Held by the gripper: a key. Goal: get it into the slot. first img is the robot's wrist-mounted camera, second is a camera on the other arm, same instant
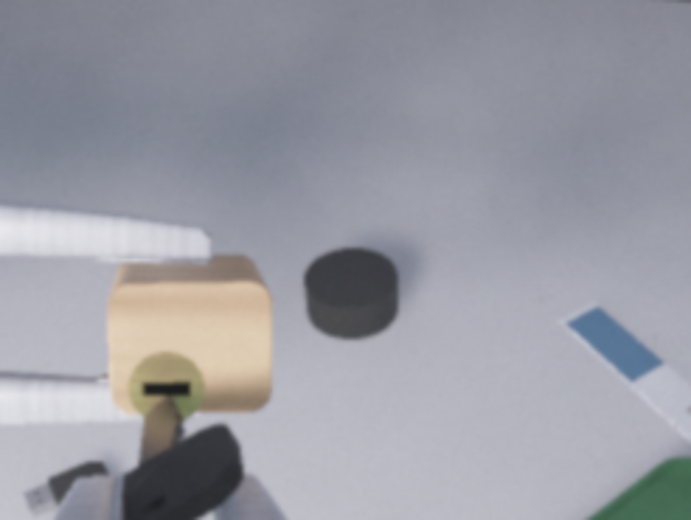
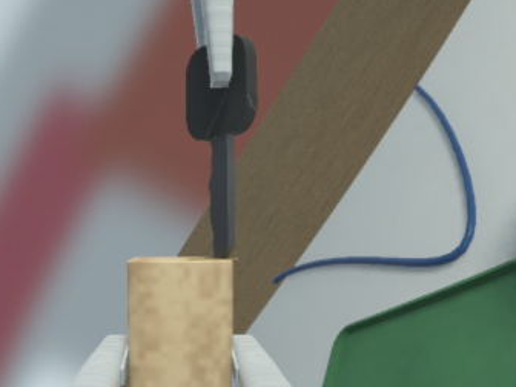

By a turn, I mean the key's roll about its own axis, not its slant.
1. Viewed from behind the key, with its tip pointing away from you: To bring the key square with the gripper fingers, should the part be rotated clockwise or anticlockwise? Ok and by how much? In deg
32° clockwise

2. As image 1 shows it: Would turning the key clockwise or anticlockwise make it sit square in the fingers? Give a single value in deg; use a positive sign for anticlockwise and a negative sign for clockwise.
-32
